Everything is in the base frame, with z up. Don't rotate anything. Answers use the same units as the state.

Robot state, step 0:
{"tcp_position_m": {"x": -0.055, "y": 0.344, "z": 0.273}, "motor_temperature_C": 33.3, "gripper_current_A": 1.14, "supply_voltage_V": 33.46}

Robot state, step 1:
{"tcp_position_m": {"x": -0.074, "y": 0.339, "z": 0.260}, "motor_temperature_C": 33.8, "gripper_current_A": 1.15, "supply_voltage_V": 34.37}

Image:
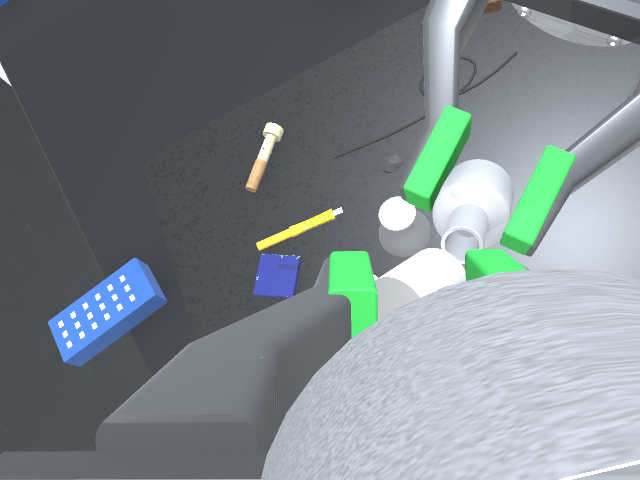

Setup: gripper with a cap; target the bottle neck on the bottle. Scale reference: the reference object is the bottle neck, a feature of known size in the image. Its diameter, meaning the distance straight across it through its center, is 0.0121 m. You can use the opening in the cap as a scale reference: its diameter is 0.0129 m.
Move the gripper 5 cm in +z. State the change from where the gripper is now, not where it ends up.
{"x": 0.000, "y": 0.000, "z": 0.050}
